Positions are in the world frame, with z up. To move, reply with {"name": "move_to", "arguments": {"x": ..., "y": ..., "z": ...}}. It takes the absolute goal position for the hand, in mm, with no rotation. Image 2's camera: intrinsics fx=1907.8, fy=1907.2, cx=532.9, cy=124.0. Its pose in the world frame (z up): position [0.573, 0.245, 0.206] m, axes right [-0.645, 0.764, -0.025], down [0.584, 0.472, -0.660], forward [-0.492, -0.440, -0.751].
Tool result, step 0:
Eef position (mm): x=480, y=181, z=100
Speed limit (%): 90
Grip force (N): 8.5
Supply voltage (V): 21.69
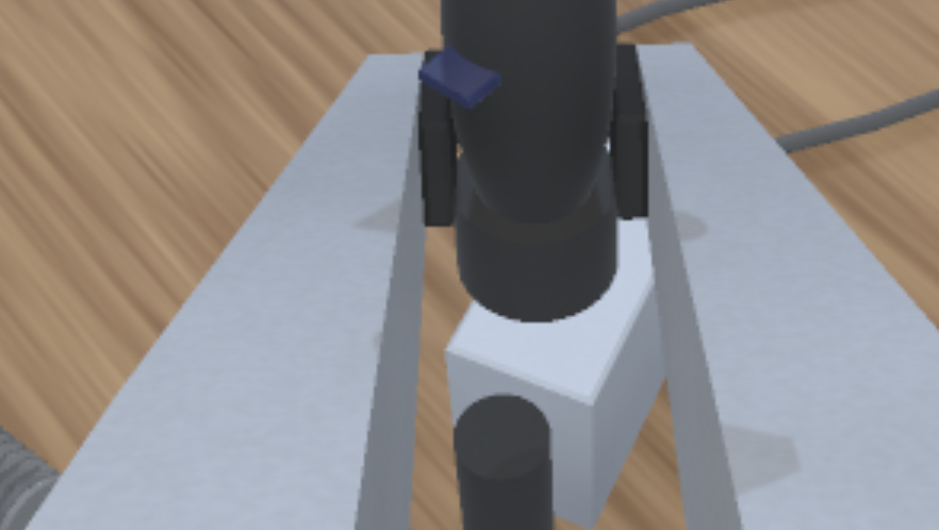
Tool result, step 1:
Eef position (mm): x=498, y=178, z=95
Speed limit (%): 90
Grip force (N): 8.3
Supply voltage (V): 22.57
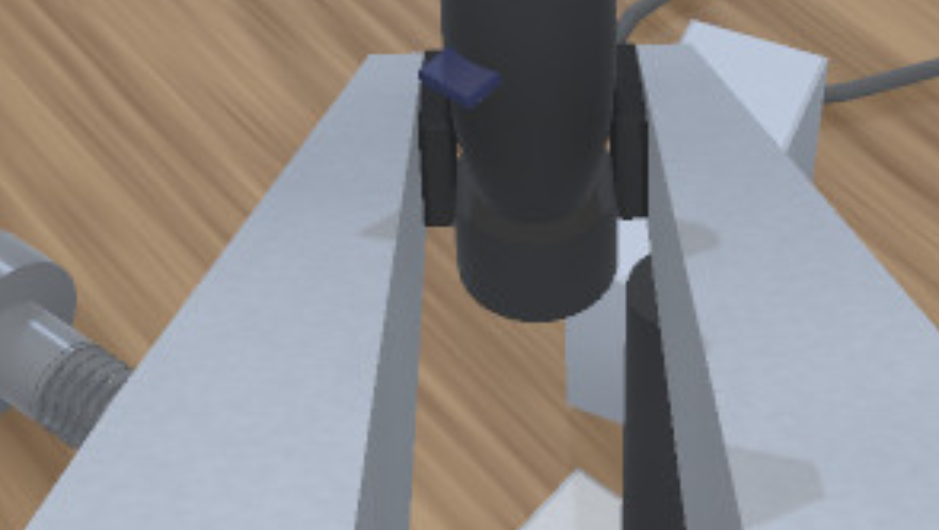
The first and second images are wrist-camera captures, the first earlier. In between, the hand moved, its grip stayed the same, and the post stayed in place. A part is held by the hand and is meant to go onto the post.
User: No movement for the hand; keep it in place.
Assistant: {"name": "move_to", "arguments": {"x": 498, "y": 178, "z": 95}}
